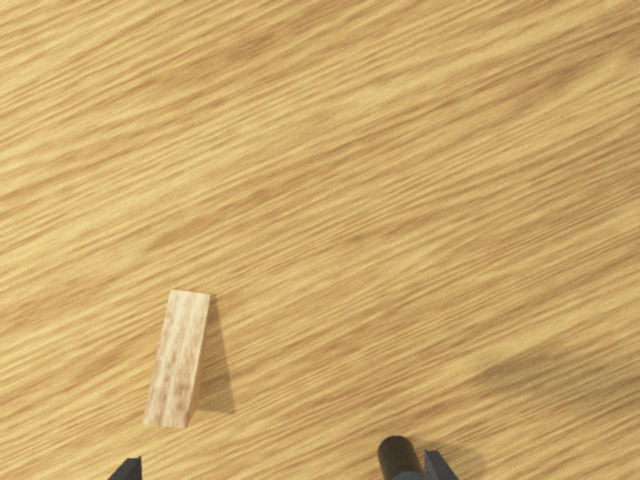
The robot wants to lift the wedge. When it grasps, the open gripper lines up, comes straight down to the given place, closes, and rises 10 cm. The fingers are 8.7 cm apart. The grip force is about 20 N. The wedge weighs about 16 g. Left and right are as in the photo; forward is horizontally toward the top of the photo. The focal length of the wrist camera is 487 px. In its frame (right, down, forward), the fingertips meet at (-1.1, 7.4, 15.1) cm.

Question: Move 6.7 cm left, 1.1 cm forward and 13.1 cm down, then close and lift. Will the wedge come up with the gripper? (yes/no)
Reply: yes

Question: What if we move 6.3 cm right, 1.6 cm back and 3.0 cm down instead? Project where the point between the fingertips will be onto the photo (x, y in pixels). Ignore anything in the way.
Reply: (458, 475)

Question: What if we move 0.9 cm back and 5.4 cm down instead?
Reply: (291, 428)
